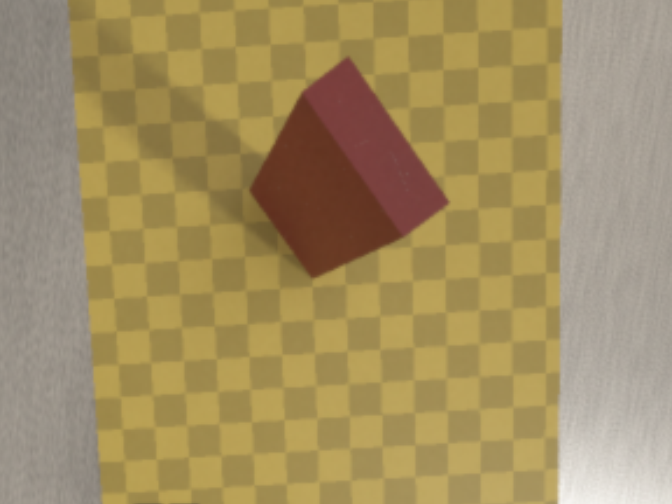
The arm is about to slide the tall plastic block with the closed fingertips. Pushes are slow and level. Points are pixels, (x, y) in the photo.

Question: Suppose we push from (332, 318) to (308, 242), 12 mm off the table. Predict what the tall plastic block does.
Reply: It slides along with almost no turn.
